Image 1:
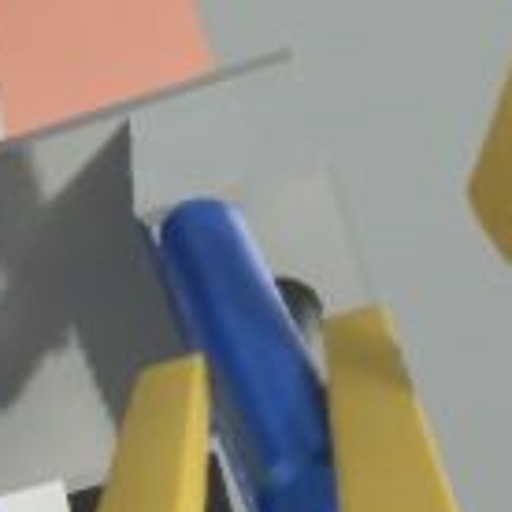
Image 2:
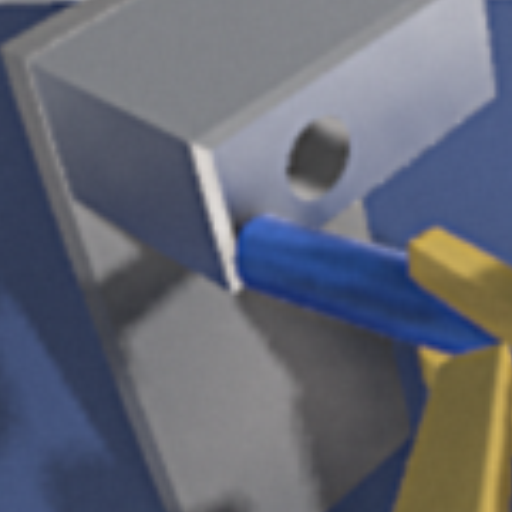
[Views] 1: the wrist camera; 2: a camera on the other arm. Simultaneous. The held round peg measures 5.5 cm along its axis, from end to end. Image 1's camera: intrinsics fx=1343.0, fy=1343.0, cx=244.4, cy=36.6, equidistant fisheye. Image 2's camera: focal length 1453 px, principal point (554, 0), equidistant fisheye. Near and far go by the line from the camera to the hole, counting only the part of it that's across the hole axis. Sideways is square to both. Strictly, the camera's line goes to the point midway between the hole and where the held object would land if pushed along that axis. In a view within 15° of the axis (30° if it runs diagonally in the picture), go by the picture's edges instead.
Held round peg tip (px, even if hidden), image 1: (199, 233)
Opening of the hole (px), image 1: (275, 320)
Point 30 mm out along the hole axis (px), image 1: (307, 443)
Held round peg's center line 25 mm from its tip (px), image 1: (243, 335)
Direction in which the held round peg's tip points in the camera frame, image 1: [-0.22, -0.30, 0.93]
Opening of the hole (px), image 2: (319, 158)
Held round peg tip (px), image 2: (255, 250)
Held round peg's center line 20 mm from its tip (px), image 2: (364, 284)
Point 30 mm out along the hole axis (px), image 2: (479, 229)
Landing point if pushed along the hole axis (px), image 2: (247, 245)
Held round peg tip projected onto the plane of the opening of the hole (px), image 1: (198, 227)

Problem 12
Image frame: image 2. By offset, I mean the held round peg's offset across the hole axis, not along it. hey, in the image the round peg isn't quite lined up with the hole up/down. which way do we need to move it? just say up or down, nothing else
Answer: up

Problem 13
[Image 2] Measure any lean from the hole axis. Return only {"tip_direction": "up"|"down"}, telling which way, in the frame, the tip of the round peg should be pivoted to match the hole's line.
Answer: {"tip_direction": "up"}

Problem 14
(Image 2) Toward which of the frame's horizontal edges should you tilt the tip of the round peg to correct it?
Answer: Toward the top edge

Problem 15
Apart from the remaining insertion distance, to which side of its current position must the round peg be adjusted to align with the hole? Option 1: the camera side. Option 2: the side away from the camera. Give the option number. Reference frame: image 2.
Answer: 2

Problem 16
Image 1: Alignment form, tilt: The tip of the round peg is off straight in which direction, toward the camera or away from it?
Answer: The tip is off straight by 4° toward the camera.

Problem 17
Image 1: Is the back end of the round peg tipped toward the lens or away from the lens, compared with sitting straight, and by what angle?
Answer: Away from the lens, 4°
